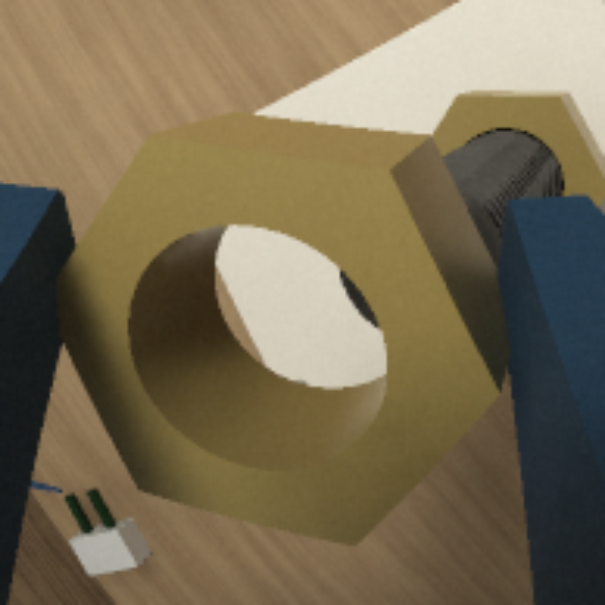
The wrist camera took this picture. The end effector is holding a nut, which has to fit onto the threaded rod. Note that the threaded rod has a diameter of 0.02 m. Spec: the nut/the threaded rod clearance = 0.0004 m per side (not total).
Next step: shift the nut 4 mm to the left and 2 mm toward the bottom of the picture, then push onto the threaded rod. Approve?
Not yet. That move goes the wrong way. Tilt the nut's tail end 4° to the left and 3° toward the top of the picture, pivoting on its leading end. Shift the nut 4 mm to the right and 2 mm toward the bottom of the picture. Then guide it straight on.
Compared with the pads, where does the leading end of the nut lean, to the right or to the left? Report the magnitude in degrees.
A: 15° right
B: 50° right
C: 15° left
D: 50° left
A
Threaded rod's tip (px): x=418, y=265
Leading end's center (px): x=318, y=289
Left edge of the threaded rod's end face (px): x=341, y=259
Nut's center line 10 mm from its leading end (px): x=282, y=324
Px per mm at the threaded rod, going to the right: 8.8
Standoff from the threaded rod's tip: 19 mm
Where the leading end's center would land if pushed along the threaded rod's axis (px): x=379, y=247
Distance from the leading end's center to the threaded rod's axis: 5 mm
